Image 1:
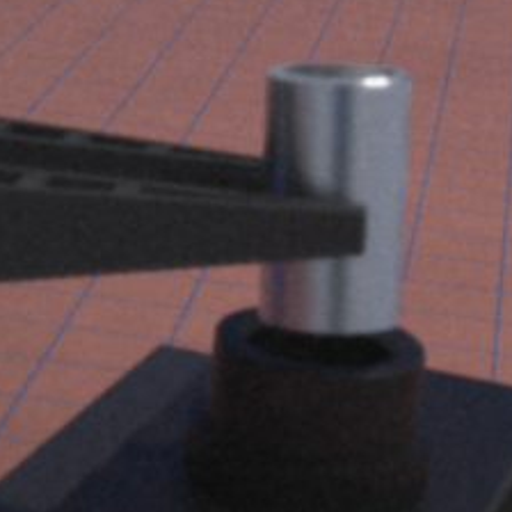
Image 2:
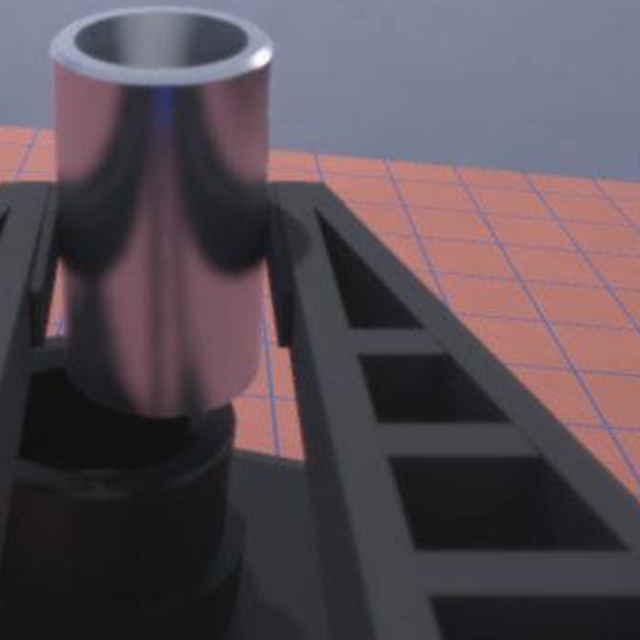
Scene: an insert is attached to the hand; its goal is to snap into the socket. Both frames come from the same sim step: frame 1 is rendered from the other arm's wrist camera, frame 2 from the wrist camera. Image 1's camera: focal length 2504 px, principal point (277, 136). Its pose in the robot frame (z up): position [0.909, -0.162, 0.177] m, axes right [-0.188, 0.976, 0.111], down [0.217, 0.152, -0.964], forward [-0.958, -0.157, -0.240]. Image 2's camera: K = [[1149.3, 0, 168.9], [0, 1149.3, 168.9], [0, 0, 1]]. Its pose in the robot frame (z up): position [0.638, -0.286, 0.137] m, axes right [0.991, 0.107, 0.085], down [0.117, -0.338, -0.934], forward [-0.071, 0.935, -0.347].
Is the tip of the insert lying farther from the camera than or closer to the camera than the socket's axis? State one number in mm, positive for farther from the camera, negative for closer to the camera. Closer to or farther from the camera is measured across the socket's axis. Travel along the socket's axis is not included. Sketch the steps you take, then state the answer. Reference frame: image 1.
Image 1: lower end at (330, 316), socket at (320, 337)
Image 2: lower end at (162, 356), socket at (91, 404)
Let g be the gap along the axis, d the offset away from image 1's camera, and s the offset to the right in image 1
s ≈ 0.9 mm
In image 1 it looks 2.6 mm out along the axis: 0.95 g + 0.31 d = 2.6
In image 2 it looks 5.9 mm across the axis (right is positive): -1.0 d = 5.9
Solving: g = 4.7 mm, d = -5.9 mm
Final answer: -5.9
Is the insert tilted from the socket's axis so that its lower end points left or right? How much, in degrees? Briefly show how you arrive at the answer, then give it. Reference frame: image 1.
Lower end at (330, 316)
20 mm back along its center line: (336, 147)
If it were straight, that would be at (351, 151)
The difference has a component of 15.1 px left
At about 8.69 px/mm, that's 15.1 / 8.69 = 1.7 mm
Its back end leans asin(1.7 / 20) = 5° that way, so its lower end points right
Final answer: Right, 5°
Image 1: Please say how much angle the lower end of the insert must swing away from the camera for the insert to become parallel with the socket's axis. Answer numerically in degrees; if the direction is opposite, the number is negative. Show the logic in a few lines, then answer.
Lower end at (330, 316)
20 mm back along its center line: (336, 147)
If it were straight, that would be at (351, 151)
The difference has a component of 3.7 px farther from the camera
At about 2.1 px/mm, that's 3.7 / 2.1 = 1.8 mm
Its back end leans asin(1.8 / 20) = 5° that way, so its lower end points closer to the camera
Final answer: 5
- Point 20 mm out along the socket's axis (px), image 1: (340, 176)
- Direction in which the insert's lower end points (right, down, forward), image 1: [-0.03, 0.99, 0.15]
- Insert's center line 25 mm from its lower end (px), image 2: (161, 86)
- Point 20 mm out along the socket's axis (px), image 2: (106, 190)
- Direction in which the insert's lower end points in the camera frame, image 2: [0.00, 0.90, 0.43]
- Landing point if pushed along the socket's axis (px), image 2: (158, 402)
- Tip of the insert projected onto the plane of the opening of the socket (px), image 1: (326, 354)
